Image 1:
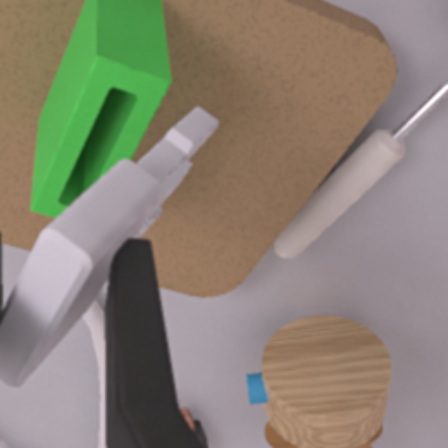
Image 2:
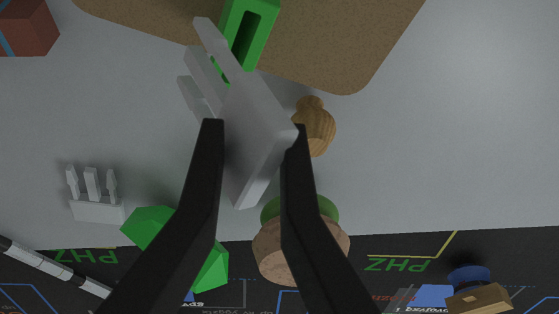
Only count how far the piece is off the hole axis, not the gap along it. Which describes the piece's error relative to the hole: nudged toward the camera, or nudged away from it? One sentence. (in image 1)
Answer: It's nudged away from the camera.
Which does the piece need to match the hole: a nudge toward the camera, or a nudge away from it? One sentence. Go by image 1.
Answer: It needs a nudge toward the camera.
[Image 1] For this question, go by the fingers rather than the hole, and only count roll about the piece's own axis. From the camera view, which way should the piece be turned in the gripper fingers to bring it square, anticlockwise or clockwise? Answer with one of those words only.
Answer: anticlockwise
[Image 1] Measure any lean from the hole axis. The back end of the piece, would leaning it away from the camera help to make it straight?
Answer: Yes
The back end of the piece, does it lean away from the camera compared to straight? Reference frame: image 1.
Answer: No
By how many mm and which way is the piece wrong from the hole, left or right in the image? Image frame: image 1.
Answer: 15.0 mm right
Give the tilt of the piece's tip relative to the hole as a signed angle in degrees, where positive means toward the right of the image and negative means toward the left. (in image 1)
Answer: +27°
